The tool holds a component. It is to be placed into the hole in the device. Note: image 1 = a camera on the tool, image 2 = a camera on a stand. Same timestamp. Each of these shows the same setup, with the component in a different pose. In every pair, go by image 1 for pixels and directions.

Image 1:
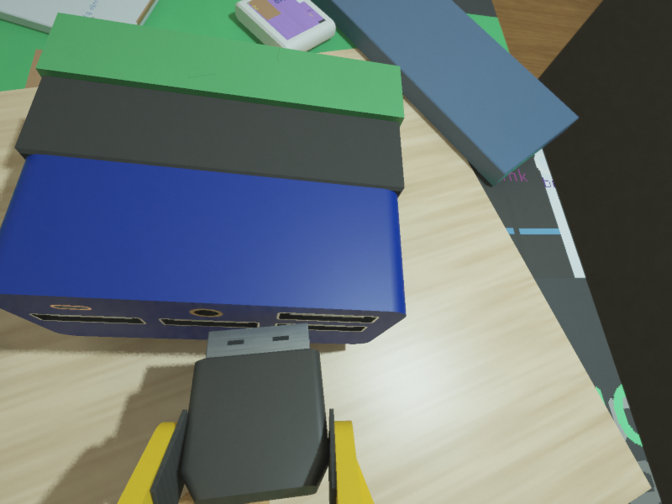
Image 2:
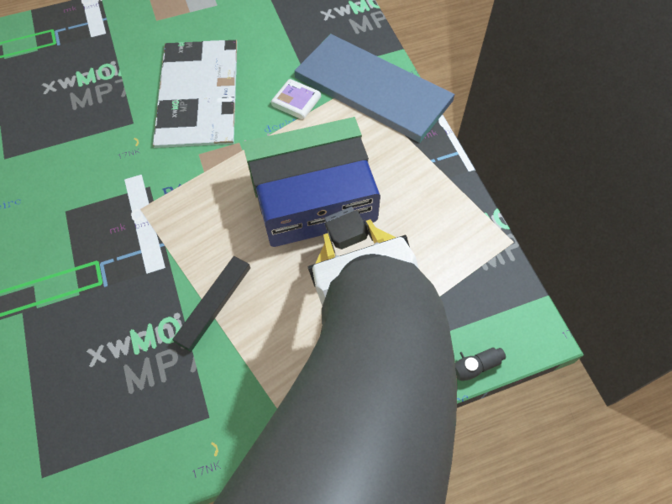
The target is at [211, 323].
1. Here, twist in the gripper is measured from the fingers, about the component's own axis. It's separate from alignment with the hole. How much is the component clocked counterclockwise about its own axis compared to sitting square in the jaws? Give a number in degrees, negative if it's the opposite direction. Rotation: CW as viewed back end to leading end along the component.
1
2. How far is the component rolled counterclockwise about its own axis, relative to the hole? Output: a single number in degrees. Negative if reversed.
8
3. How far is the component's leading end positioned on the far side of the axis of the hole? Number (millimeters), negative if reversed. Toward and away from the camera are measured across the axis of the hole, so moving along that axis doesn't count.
-12.4
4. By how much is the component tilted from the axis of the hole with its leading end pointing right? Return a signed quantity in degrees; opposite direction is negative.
-2
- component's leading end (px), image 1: [260, 333]

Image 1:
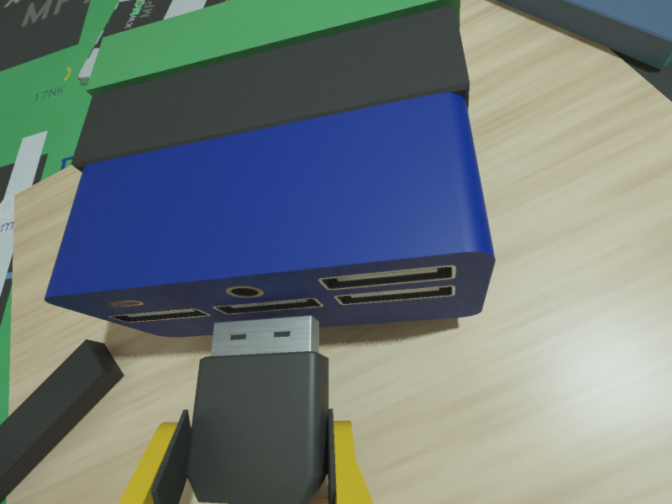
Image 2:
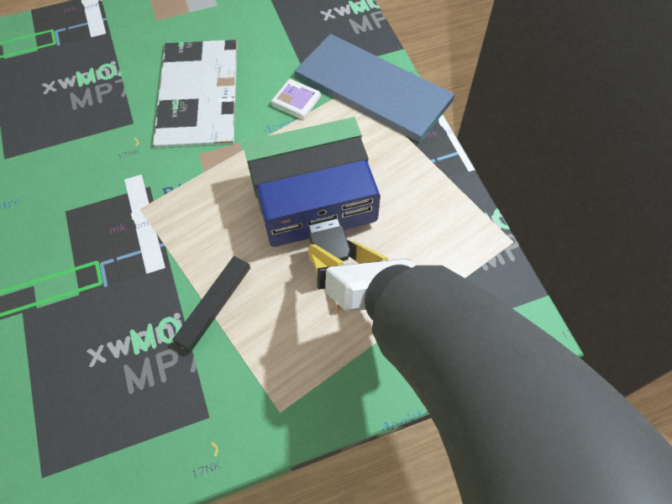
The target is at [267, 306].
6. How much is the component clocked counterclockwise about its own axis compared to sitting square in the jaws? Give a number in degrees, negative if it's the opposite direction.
18
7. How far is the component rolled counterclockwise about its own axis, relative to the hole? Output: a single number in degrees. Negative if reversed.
0
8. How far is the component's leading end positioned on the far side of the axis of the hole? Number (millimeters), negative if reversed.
-0.2
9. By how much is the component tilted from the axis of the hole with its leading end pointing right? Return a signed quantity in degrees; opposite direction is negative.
0
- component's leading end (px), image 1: [266, 321]
